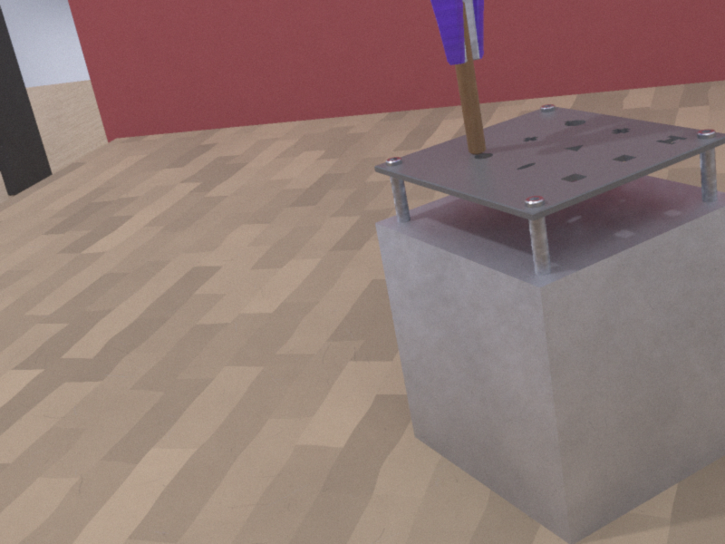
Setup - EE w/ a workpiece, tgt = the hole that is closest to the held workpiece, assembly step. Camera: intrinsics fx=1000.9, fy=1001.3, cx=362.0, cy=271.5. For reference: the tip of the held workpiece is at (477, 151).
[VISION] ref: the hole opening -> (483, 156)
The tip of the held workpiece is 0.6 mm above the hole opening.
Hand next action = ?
Tilt the workpiece's upper end 9.8° away from the viewer, pivoting on its tip. Shift the workpiece 2 mm to the right and 5 mm toward the viewer. Then push it straight in.

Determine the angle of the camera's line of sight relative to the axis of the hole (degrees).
73.4°

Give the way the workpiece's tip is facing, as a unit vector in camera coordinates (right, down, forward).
[0.20, 0.83, 0.52]

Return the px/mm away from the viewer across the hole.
0.8

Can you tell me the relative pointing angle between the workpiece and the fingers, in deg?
19.2°

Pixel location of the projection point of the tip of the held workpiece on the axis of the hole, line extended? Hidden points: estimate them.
(483, 154)

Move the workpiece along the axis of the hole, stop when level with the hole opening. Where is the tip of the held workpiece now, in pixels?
(477, 152)
